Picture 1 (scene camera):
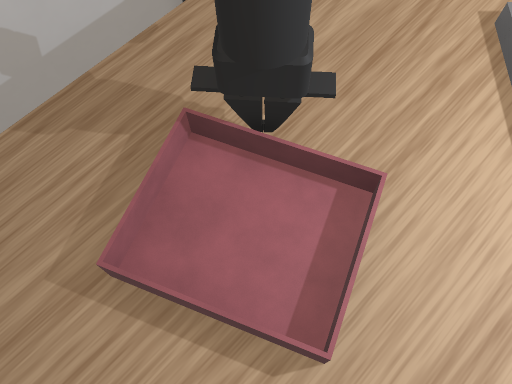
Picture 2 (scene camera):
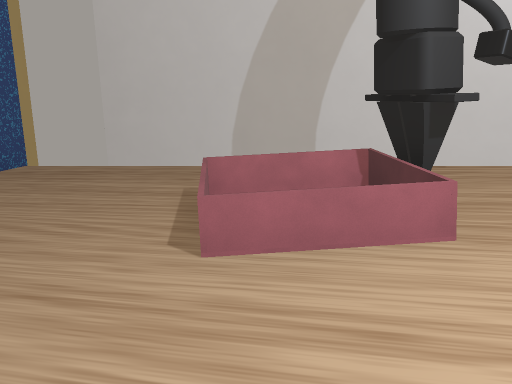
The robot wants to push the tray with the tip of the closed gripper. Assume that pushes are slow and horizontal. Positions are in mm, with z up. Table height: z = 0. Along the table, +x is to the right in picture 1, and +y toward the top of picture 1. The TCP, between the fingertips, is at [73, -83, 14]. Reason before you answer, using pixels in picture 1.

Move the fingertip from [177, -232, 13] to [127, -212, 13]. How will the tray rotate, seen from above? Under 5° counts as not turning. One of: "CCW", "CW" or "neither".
Center of mass: [248, 228]
Path: [386, 278] to [326, 256]
The line of the push goes through the center of mass.
That leaves almost no lever to turn it.
Answer: neither
